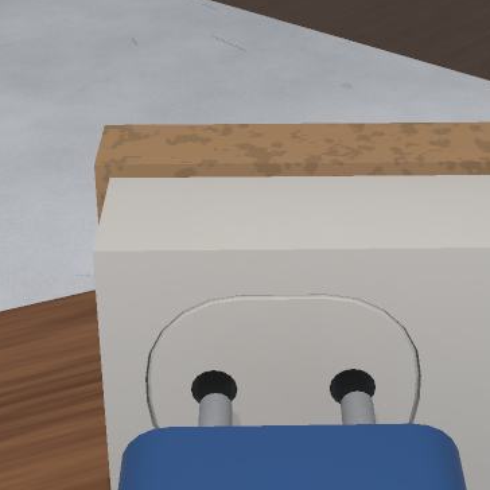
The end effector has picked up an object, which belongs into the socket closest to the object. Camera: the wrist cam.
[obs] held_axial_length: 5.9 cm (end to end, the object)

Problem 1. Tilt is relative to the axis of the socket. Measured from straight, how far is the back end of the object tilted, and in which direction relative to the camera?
4°, away from the camera
